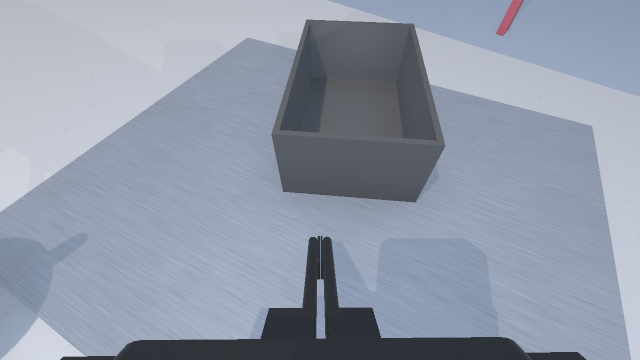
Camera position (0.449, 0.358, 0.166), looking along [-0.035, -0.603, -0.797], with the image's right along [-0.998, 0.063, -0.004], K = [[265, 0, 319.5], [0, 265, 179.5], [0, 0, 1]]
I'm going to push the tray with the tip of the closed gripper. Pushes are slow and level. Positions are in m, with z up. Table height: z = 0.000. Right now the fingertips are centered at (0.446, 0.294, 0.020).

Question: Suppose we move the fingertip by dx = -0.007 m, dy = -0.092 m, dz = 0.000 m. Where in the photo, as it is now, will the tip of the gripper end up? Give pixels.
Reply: (321, 134)

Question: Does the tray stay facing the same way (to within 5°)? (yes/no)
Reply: no

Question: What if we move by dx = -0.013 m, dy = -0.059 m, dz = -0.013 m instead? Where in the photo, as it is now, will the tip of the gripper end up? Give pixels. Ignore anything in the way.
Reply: (331, 176)

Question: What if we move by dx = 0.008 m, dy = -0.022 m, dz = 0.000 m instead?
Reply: (305, 211)
